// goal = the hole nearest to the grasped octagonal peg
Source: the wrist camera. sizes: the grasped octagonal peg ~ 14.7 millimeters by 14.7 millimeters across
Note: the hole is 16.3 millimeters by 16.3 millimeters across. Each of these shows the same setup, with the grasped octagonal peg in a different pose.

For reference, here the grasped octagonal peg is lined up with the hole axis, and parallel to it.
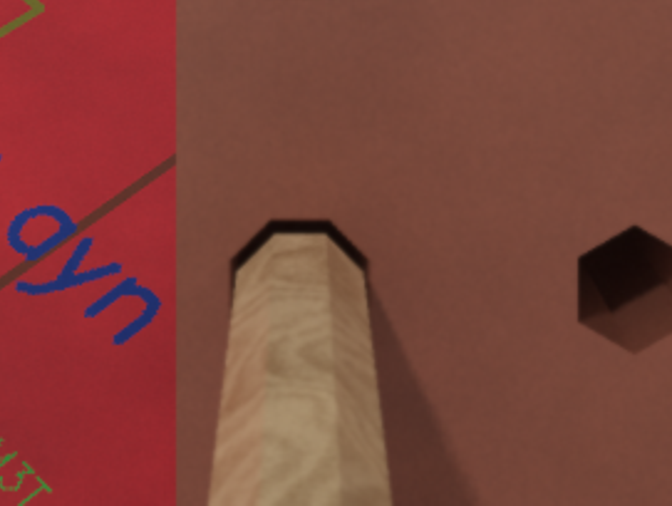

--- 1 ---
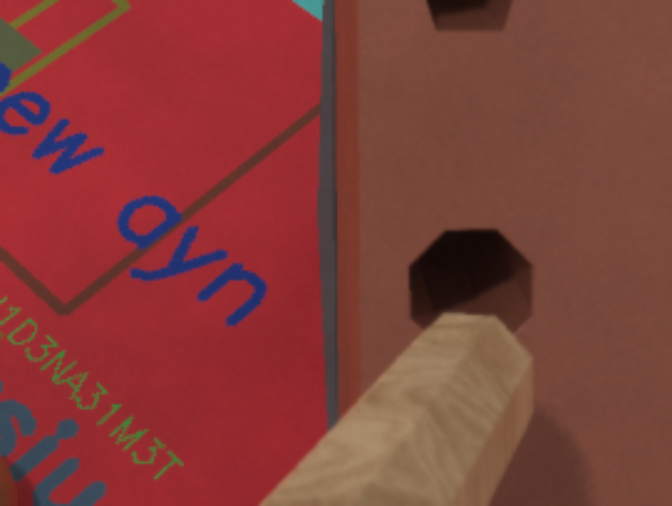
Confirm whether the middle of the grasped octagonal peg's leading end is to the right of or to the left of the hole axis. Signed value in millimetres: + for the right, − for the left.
-3.8
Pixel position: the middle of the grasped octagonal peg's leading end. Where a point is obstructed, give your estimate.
(470, 379)
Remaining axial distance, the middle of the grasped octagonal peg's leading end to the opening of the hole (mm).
28.3 mm

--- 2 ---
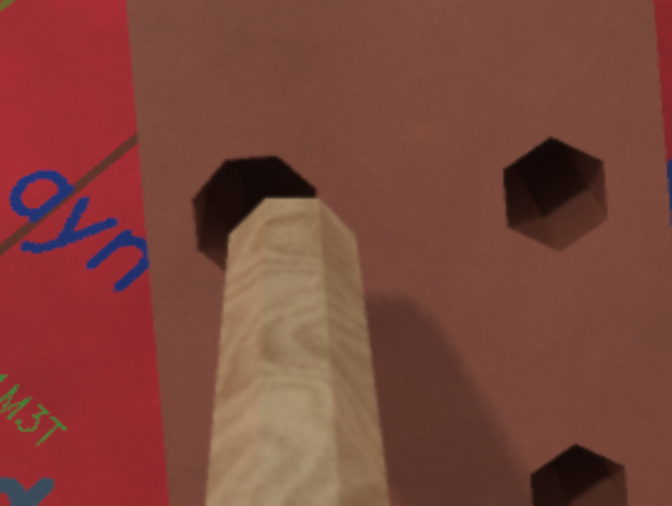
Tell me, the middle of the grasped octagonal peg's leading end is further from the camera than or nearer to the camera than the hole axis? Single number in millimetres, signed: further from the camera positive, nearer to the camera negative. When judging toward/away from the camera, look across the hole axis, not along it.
-3.2
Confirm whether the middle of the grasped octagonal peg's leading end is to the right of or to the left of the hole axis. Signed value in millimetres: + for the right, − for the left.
4.7
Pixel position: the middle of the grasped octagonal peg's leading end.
(292, 258)
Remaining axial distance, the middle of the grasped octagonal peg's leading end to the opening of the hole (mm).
26.1 mm

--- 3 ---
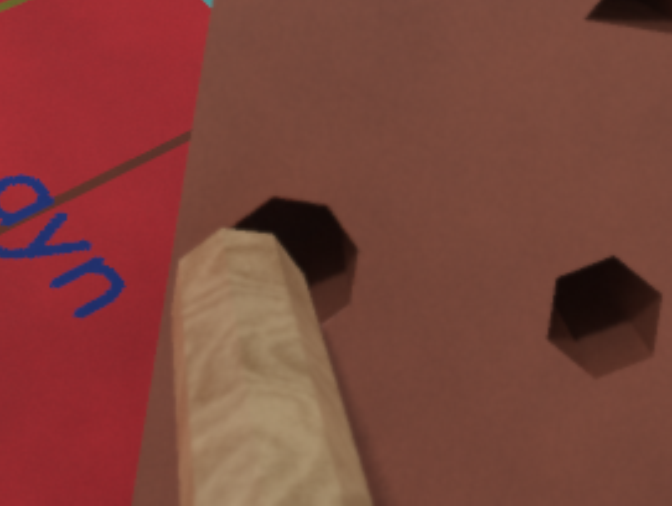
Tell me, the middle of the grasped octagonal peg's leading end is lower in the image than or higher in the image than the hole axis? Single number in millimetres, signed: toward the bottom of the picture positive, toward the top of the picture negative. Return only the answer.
-0.4
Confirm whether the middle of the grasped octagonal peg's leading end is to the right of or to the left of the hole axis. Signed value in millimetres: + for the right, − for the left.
-6.1
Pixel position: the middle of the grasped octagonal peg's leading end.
(237, 291)
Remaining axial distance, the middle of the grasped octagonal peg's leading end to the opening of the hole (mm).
Can't tell exactly when looking along the axis: probably 0 to 17 mm. A look from the side would settle it.

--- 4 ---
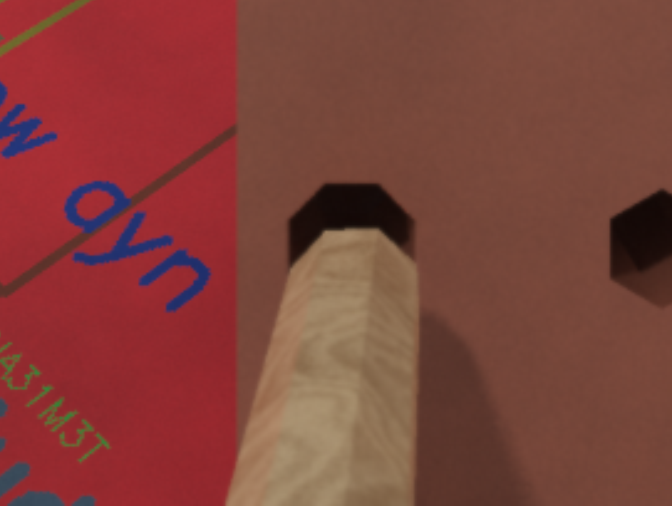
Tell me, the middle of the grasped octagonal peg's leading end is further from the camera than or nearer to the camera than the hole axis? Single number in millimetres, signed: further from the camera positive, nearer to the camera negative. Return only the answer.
-0.4
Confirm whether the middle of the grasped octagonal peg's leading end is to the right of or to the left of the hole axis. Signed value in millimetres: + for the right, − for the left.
0.1
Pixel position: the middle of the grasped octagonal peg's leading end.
(355, 290)
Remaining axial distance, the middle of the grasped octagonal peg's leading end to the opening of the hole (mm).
19.4 mm
